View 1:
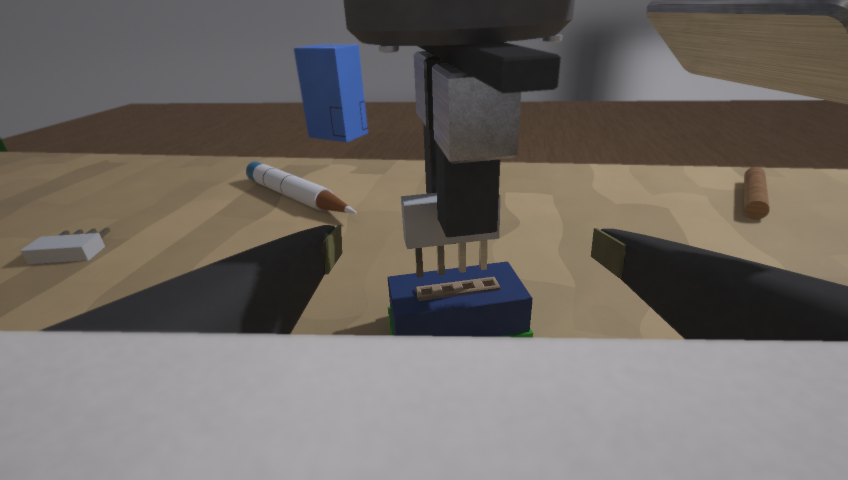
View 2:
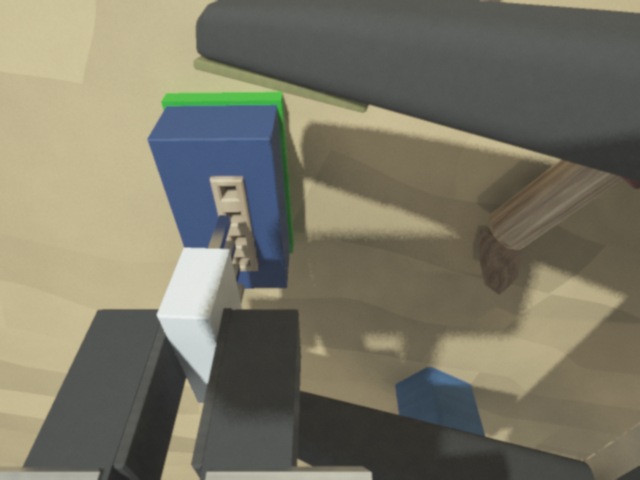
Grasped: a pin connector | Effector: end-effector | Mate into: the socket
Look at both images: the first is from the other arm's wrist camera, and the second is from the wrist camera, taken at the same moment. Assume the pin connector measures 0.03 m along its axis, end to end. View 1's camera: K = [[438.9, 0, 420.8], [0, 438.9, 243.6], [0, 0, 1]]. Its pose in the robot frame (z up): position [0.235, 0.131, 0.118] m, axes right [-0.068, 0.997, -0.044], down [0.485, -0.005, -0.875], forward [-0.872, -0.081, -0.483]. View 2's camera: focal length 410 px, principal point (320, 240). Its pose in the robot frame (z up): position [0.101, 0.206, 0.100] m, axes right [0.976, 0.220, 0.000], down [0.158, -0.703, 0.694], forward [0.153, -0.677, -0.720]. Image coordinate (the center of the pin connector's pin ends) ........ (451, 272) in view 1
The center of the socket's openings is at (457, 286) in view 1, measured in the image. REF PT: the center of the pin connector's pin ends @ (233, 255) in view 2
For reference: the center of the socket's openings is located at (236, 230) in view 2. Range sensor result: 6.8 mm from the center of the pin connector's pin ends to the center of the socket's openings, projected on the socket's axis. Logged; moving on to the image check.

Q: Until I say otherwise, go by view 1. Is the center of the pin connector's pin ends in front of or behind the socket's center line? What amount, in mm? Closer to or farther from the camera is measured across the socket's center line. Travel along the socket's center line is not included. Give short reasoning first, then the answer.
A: View 1: leading end at (451, 272), socket at (457, 286)
View 2: leading end at (233, 255), socket at (236, 230)
Let g be the gap along the axis, d the offset away from view 1's camera, and s the offset to the right in view 1
s ≈ -2.1 mm
In view 1 it looks 5.4 mm out along the axis: 0.82 g + 0.57 d = 5.4
In view 2 it looks 0.5 mm across the axis (right is positive): -1.0 d - 0.08 s = 0.5
Solving: g = 6.8 mm, d = -0.3 mm
Answer: In front, 0.3 mm

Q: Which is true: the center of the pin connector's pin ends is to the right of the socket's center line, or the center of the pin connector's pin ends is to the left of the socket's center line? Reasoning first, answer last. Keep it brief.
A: Leading end at (451, 272), socket at (457, 286)
Gap along the axis ≈ 6.8 mm
Pushed straight in, it lands at (451, 287)
Its miss has a component of 5.6 px to the left
Scale that way ≈ 2.64 px/mm
Offset = 5.6 / 2.64 = 2.1 mm
Answer: Left

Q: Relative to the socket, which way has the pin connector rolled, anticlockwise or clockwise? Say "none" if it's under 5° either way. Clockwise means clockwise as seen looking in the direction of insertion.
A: none

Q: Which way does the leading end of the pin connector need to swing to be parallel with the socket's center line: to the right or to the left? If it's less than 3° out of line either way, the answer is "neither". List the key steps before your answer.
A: Leading end at (451, 272)
10 mm back along its center line: (451, 248)
If it were straight, that would be at (451, 248)
The difference has a component of 0.3 px to the left
At about 2.77 px/mm, that's 0.3 / 2.77 = 0.1 mm
Its tail end leans asin(0.1 / 10) = 1° that way, so its leading end points to the right
Answer: neither

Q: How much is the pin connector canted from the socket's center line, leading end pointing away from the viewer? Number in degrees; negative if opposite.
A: -3
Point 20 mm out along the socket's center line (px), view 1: (457, 240)
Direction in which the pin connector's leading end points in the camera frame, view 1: [0.05, 0.90, 0.44]
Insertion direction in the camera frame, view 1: [0.04, 0.87, 0.48]
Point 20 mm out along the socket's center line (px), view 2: (223, 292)
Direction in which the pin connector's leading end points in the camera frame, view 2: [0.05, -0.69, 0.72]
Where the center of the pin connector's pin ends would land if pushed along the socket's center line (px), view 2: (237, 236)

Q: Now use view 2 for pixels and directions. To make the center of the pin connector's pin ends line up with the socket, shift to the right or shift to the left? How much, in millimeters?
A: Left, 0.5 mm
